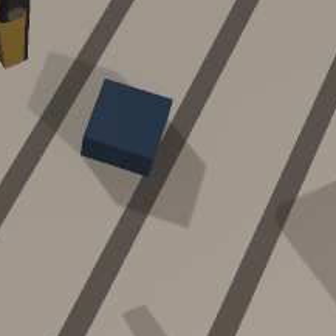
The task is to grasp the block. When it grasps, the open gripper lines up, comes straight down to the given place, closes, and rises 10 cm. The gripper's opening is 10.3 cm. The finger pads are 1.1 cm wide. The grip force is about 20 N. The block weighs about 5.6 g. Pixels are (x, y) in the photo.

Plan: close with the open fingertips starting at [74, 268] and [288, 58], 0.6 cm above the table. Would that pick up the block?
No
